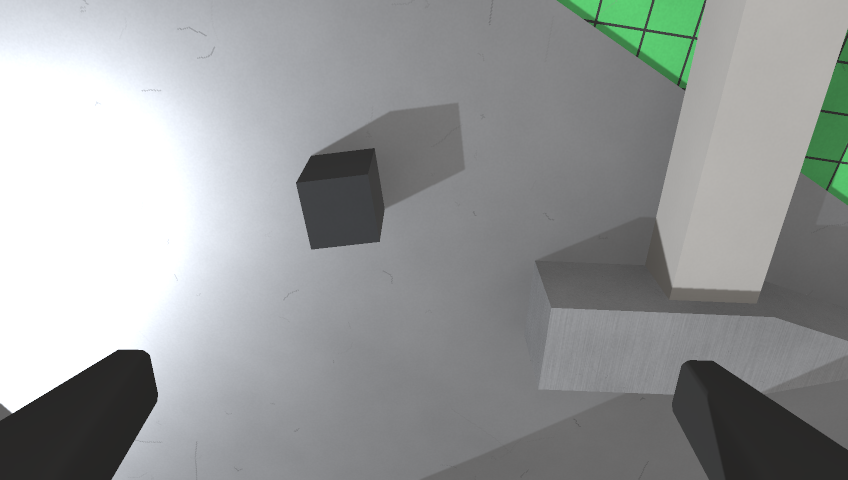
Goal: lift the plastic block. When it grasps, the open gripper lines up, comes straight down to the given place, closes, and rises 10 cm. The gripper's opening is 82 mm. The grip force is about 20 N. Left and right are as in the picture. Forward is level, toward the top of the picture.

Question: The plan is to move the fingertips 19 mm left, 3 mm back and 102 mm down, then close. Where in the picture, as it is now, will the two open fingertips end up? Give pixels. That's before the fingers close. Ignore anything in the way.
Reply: (226, 175) and (490, 180)

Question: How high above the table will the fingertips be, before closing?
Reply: 12 mm

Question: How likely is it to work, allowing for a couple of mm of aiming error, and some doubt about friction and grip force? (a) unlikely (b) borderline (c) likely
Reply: c
